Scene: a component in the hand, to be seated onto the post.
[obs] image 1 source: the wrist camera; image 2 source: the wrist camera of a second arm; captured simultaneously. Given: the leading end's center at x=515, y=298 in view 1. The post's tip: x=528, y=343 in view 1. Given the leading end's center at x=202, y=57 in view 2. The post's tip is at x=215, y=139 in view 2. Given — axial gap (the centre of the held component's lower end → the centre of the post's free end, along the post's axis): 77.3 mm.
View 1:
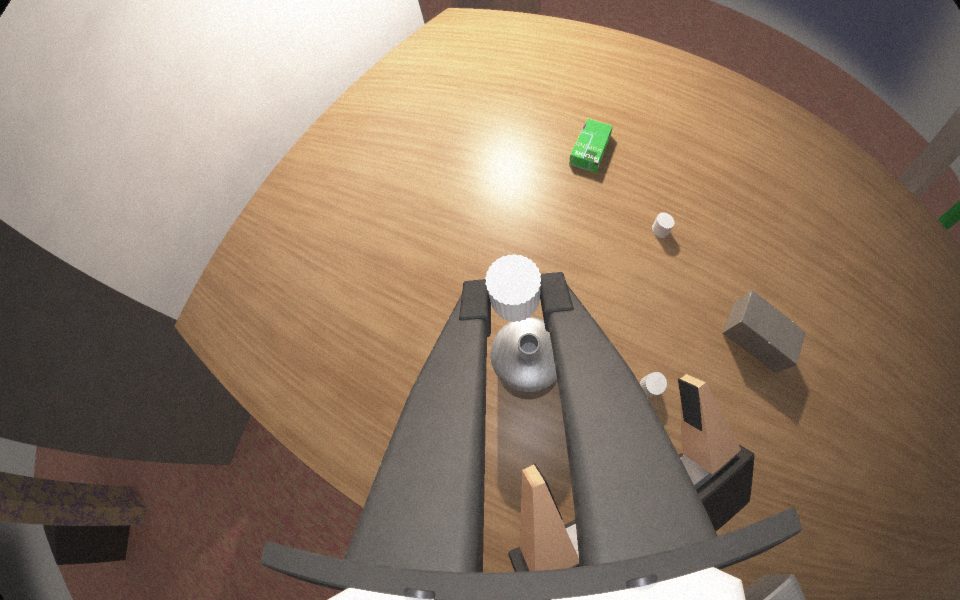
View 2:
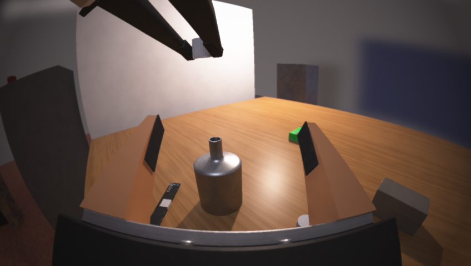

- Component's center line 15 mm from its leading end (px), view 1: x=513, y=281
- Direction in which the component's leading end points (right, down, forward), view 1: [0.13, 0.35, 0.93]
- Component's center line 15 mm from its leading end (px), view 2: x=202, y=41
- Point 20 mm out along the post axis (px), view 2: x=213, y=119
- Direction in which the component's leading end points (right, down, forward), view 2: [0.04, 0.93, 0.36]
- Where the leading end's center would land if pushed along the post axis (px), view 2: x=209, y=139
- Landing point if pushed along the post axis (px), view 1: x=520, y=348
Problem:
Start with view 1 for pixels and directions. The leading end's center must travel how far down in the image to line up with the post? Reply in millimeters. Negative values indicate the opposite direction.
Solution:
-3
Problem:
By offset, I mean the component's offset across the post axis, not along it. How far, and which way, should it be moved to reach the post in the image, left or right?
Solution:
5 mm right
